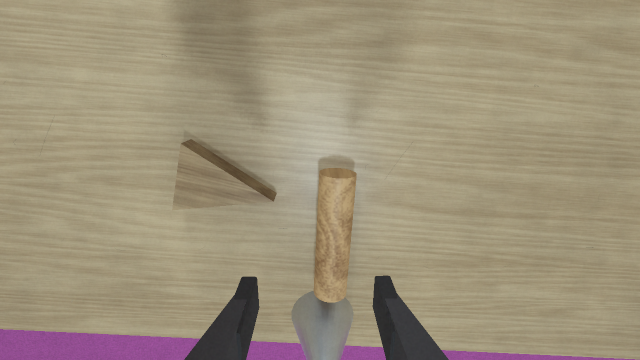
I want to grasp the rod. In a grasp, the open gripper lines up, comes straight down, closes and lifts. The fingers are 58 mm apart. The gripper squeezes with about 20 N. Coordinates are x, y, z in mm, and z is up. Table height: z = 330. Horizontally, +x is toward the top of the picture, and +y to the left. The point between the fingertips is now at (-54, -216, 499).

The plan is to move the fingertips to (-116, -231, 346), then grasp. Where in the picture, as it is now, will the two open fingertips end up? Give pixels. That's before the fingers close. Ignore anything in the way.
(302, 245) and (357, 245)

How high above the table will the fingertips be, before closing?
16 mm

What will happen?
It's held firmly, and lifts cleanly.
